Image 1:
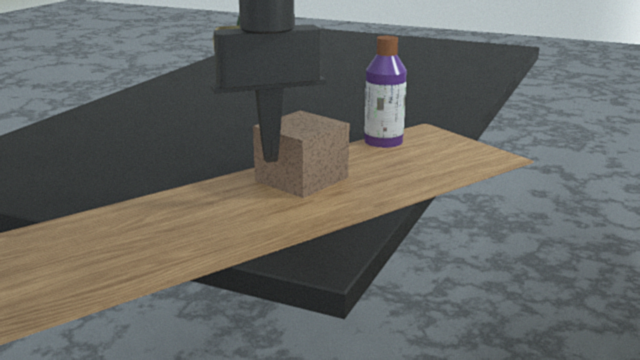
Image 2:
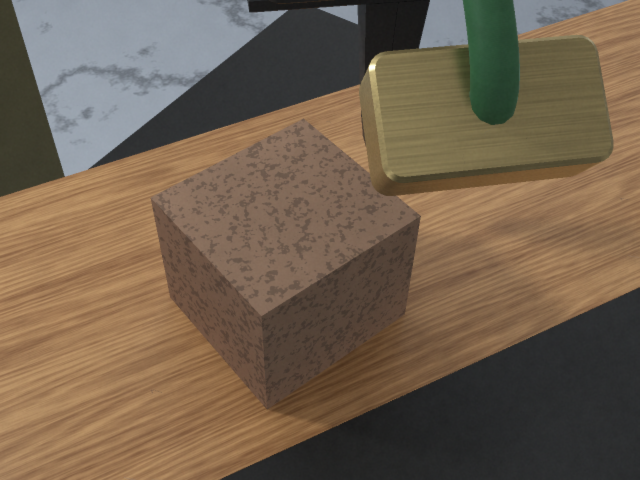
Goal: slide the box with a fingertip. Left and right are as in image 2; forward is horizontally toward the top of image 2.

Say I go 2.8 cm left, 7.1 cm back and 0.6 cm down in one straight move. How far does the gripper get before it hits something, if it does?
About 2.7 cm
